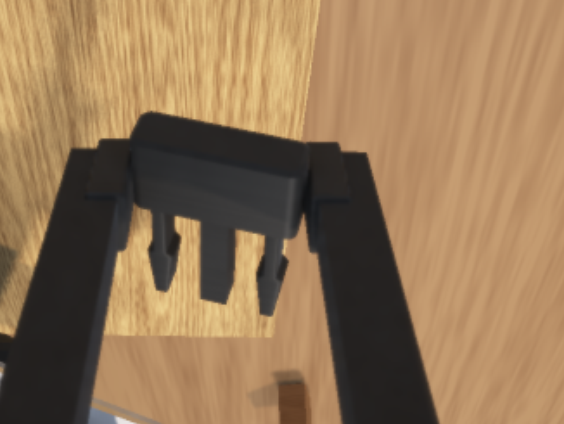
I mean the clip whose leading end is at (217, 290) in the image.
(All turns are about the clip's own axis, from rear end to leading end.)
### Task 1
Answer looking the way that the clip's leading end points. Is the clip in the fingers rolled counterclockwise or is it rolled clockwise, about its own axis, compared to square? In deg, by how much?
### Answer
clockwise, 15 deg
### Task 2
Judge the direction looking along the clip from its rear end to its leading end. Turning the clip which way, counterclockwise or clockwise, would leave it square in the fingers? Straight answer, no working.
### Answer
counterclockwise
